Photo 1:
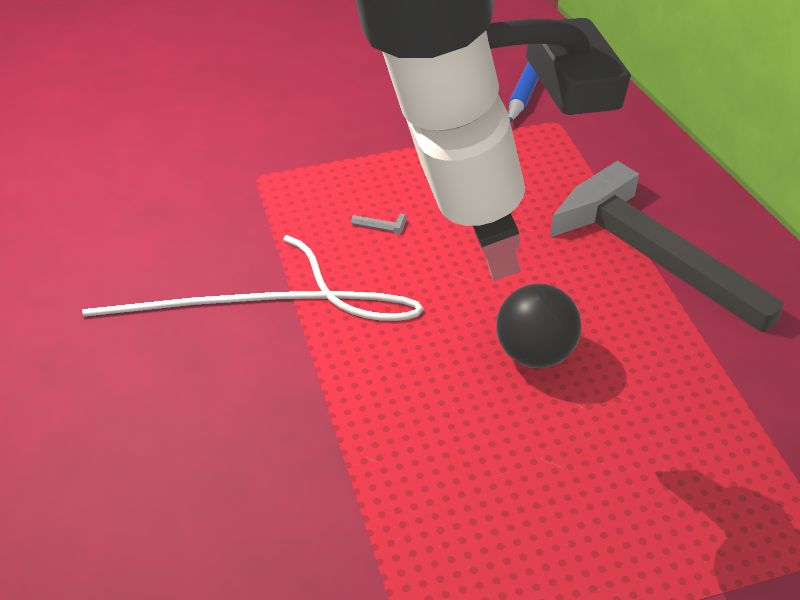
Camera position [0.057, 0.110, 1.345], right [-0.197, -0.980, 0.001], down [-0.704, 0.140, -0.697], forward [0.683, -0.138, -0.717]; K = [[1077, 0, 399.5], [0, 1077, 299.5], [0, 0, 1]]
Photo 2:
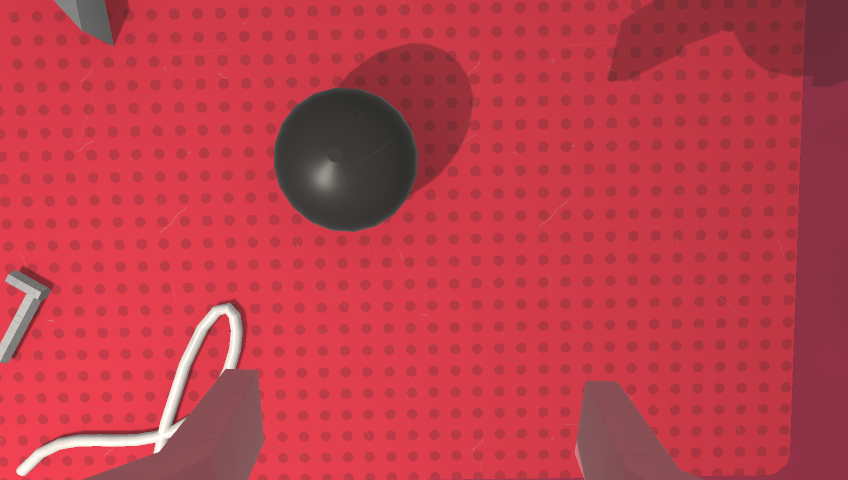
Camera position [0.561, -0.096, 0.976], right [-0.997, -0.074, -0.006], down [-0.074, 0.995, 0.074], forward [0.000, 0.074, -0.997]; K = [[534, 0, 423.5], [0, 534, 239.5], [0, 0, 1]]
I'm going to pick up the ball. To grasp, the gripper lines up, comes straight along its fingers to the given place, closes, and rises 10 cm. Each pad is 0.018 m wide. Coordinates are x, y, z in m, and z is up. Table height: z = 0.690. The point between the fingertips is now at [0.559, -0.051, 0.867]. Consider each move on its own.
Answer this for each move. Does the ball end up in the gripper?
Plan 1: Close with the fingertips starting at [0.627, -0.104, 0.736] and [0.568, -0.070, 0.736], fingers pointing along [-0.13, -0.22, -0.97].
No.
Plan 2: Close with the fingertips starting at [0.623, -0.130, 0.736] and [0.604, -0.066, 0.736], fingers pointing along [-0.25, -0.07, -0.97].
No.
